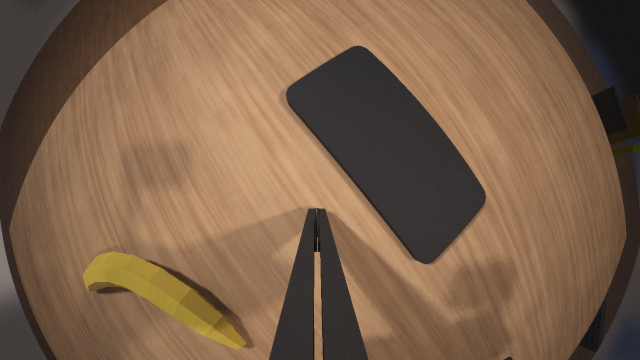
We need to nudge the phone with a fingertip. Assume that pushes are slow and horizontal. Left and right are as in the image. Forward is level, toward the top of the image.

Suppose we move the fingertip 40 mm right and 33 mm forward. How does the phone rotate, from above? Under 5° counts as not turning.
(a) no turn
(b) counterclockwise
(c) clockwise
a

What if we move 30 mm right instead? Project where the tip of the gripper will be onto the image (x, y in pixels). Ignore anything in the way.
[361, 211]

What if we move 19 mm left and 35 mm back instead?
[289, 263]
